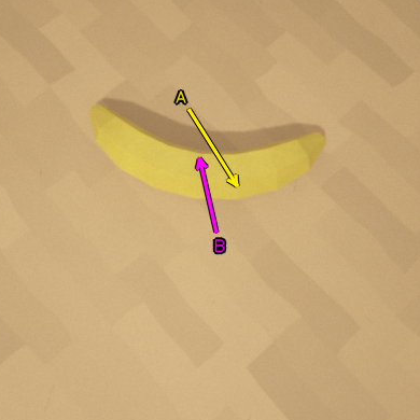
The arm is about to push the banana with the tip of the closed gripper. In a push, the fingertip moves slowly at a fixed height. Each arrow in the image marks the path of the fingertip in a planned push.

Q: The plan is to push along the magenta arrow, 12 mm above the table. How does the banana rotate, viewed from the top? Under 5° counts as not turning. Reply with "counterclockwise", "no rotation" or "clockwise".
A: no rotation
